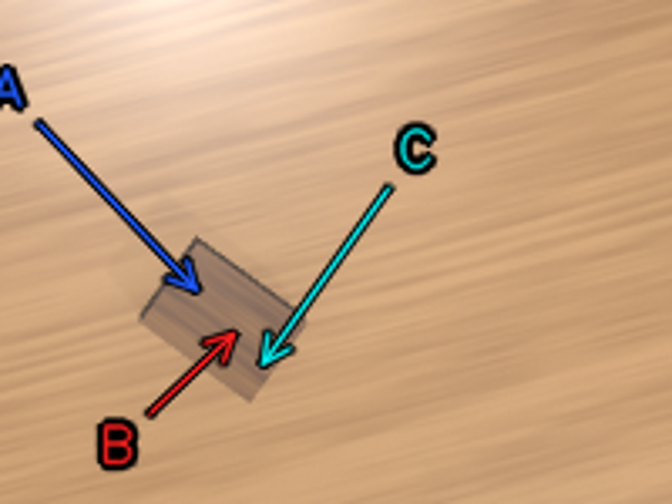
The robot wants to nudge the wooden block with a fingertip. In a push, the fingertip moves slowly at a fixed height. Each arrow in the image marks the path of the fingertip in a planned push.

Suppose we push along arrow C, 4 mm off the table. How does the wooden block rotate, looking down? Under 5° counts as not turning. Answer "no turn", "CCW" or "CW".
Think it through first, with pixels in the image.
The push goes from (388, 188) to (263, 363).
In the image, it goes mostly down.
The center of mass is at (222, 317).
The push's line passes right of the center of mass.
Pushing down, right of the center of mass, turns it clockwise.
Answer: CW
